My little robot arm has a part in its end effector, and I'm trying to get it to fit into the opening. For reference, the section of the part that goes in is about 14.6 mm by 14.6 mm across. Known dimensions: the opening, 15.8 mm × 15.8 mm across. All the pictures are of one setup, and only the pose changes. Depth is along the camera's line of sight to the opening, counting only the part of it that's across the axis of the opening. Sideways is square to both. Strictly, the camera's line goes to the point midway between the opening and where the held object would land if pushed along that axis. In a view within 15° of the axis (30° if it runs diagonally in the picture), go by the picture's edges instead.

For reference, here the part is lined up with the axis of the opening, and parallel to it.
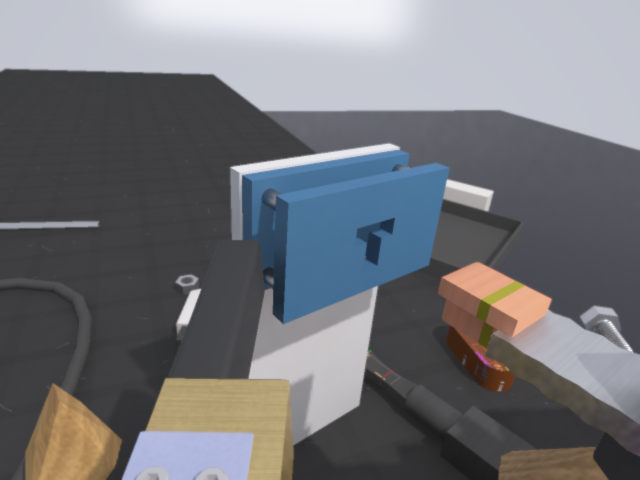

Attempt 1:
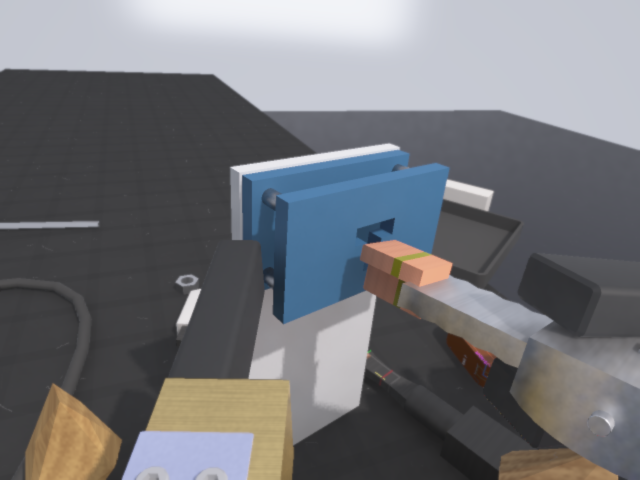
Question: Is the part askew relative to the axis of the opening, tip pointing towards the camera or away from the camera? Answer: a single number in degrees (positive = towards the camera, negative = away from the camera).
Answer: 3
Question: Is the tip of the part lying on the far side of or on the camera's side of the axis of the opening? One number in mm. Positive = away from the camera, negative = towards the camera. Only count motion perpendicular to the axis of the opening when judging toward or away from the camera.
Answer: -1.6
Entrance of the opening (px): (373, 246)
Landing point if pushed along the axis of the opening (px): (362, 258)
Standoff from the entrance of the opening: 4.6 mm

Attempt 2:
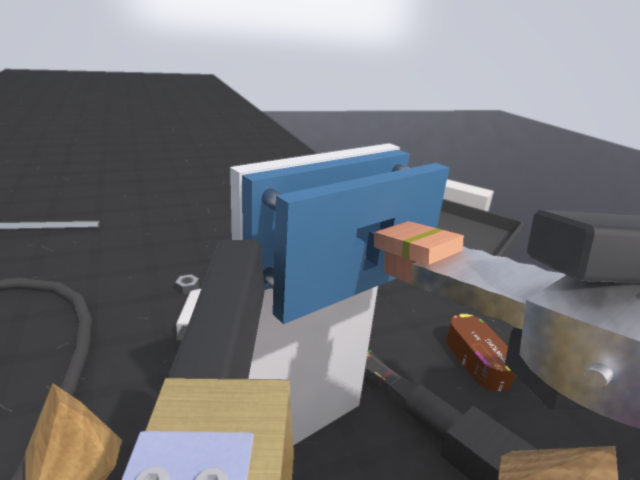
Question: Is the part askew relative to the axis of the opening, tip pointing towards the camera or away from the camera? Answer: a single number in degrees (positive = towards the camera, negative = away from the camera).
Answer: -5
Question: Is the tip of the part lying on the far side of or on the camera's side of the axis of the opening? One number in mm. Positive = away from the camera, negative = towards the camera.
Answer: 3.7
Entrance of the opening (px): (373, 246)
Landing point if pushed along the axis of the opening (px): (382, 244)
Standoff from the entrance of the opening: 3.2 mm

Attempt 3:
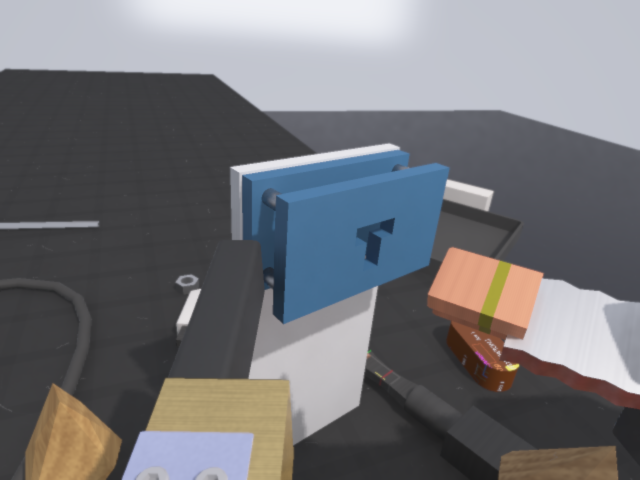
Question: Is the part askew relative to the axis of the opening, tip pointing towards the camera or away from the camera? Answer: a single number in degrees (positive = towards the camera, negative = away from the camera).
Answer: 18
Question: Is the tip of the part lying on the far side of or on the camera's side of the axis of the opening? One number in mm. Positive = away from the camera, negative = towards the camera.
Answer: -12.0
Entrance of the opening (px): (373, 246)
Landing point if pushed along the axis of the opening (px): (349, 236)
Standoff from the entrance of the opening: 31.2 mm

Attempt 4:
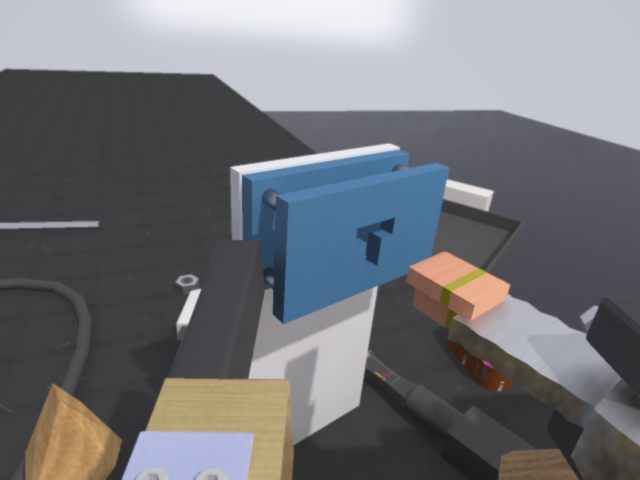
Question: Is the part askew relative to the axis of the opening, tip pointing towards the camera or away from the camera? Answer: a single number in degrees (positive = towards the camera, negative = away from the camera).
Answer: 0
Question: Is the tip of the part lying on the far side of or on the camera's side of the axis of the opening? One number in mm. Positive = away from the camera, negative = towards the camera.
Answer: 1.0
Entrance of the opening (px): (373, 246)
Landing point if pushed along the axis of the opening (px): (372, 251)
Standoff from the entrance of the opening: 19.6 mm

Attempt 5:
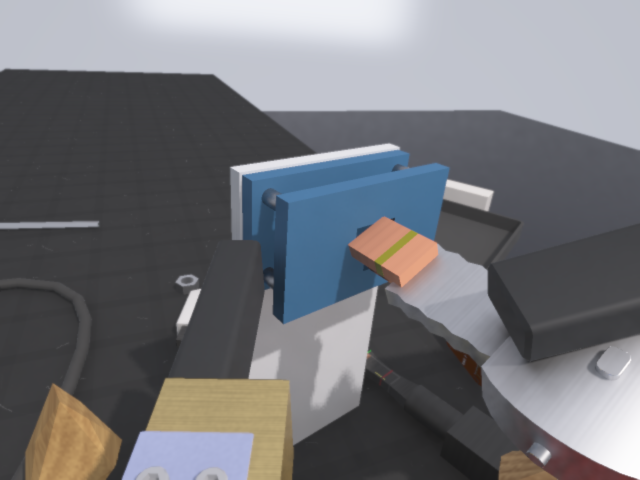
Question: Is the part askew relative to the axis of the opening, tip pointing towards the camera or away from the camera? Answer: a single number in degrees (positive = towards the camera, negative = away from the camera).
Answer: 0
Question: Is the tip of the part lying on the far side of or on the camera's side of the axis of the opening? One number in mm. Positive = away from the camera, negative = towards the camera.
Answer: -1.5
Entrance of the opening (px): (373, 246)
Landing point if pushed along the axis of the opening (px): (369, 247)
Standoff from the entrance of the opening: 0.1 mm

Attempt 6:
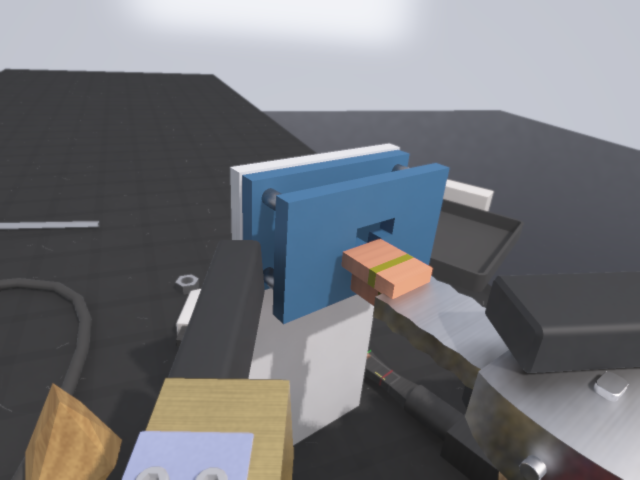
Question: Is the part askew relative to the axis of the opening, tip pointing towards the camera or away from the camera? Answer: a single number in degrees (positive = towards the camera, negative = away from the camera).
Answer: 0
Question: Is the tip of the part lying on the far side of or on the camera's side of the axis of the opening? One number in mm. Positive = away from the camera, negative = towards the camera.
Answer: -3.4
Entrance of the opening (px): (373, 246)
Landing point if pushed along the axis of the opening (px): (354, 263)
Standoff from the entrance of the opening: 1.7 mm
